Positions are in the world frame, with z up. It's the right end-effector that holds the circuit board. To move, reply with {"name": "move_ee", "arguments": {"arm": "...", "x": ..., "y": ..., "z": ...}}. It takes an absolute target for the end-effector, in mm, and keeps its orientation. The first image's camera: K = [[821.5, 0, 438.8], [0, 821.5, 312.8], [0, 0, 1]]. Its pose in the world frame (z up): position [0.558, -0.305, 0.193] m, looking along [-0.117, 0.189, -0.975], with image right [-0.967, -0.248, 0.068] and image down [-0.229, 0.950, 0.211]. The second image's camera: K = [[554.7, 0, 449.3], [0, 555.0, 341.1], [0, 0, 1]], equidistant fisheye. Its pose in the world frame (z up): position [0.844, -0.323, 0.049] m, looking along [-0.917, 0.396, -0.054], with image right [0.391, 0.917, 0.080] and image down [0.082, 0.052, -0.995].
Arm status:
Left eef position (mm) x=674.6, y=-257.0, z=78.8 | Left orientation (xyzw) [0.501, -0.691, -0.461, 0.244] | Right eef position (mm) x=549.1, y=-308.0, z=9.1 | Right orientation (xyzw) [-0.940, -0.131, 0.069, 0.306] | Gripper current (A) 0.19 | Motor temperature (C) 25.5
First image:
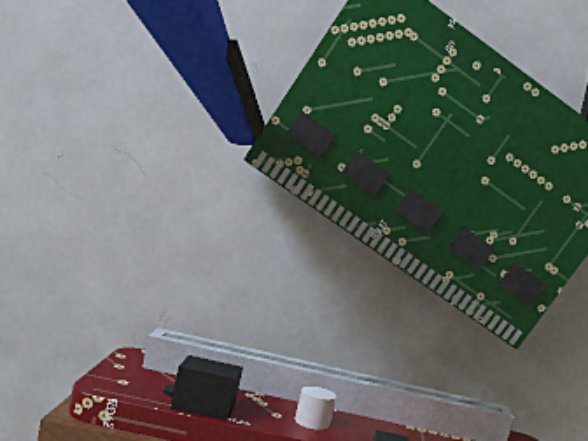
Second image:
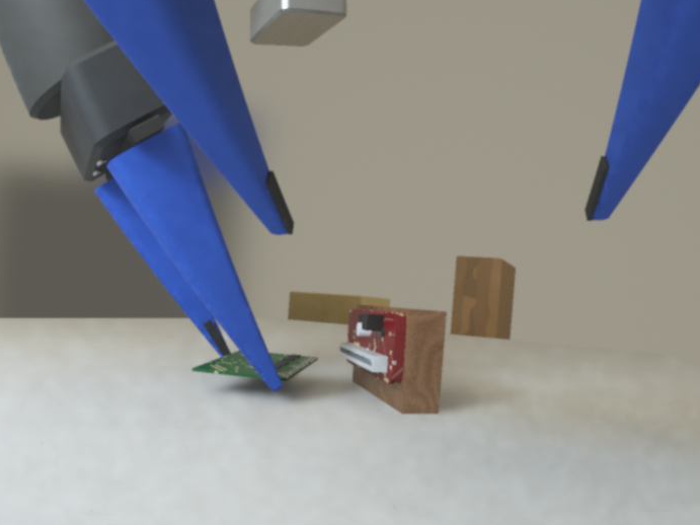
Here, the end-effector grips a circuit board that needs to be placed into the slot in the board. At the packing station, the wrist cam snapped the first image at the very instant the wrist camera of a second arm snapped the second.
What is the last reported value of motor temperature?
25.5 C
